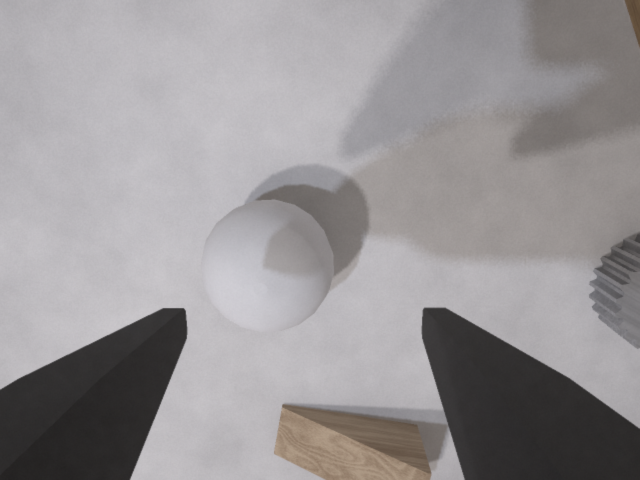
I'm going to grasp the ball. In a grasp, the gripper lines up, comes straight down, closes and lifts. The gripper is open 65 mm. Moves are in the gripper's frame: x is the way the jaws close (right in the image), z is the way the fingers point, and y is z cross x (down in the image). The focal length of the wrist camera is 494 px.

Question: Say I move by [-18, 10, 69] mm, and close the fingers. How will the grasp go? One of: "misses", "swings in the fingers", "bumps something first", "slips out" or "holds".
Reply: holds

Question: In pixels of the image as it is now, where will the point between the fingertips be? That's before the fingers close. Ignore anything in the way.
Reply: [266, 271]

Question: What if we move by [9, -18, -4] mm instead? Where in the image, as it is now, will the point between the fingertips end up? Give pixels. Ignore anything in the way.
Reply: [337, 262]

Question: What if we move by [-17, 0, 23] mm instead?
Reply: [254, 290]

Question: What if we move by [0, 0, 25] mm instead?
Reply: [306, 288]

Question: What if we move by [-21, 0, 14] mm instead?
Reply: [237, 301]
